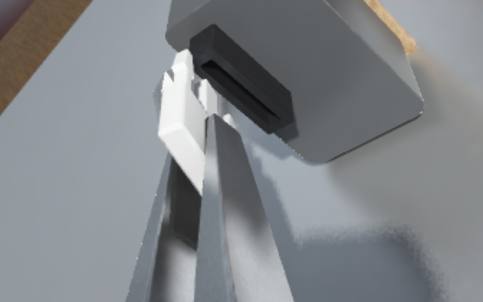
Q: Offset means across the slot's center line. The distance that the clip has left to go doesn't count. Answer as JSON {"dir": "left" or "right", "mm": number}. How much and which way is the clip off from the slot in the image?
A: {"dir": "left", "mm": 12}

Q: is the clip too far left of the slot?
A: yes

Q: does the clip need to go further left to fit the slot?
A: no

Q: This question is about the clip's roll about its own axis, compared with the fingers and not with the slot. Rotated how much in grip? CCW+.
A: -17°

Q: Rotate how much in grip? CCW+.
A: +17°

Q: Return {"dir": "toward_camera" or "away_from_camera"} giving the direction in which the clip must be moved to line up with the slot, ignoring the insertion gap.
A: {"dir": "away_from_camera"}

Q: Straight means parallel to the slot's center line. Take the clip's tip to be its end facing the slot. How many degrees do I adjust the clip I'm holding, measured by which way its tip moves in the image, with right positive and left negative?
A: 3°

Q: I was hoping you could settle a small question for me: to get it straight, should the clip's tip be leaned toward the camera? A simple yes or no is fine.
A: Yes

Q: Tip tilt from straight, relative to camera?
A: 8° away from the camera.

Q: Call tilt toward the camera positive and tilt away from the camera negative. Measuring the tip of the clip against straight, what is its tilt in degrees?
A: -8°

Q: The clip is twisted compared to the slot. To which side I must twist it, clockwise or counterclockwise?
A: Counterclockwise

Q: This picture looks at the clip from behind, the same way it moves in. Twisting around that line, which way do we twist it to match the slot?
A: Counterclockwise.

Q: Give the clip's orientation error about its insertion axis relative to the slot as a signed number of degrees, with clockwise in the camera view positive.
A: 14°
